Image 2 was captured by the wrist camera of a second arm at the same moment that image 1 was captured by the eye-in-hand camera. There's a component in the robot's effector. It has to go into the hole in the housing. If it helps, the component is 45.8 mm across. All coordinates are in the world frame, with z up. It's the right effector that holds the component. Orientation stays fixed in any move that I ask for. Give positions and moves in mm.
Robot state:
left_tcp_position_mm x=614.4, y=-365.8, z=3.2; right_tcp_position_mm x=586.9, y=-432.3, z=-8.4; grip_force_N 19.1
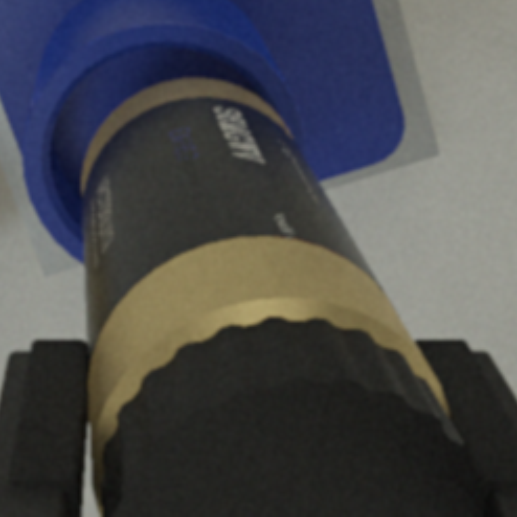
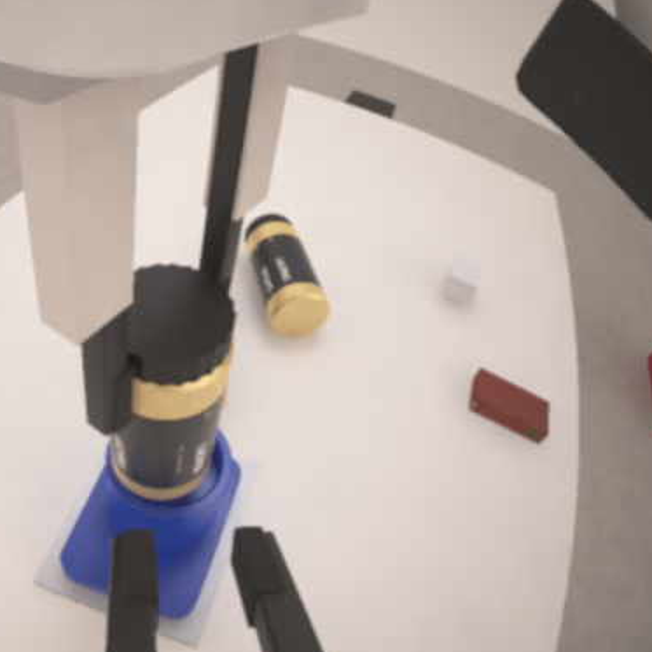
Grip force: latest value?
19.1 N

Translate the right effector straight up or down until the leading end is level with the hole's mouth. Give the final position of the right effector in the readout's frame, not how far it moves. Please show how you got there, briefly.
Now at x=586.9, y=-432.3, z=-8.4
Move by x=0.0, y=0.0, z=-6.5
x: 586.9 + 0.0 = 586.9
y: -432.3 + 0.0 = -432.3
z: -8.4 - 6.5 = -14.9
Answer: x=586.9, y=-432.3, z=-14.9

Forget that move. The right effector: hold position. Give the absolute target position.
x=586.9, y=-432.3, z=-8.4
